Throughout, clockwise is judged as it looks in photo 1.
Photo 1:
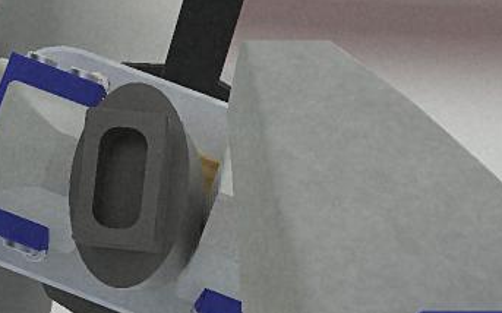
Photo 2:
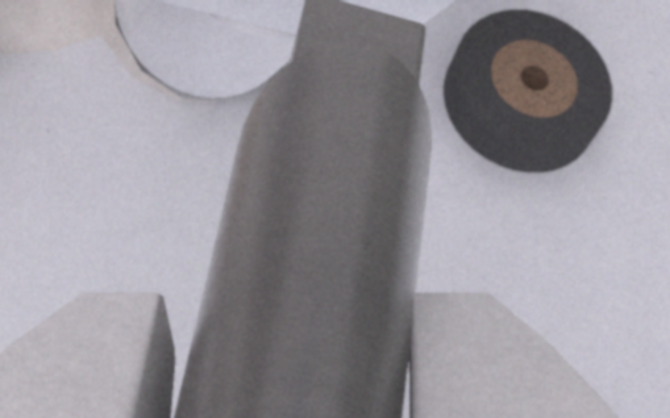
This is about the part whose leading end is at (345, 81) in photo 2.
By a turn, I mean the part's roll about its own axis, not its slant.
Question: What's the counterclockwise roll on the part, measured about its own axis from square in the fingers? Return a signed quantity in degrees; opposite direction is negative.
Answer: +15
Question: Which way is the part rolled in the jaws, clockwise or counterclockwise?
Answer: Counterclockwise
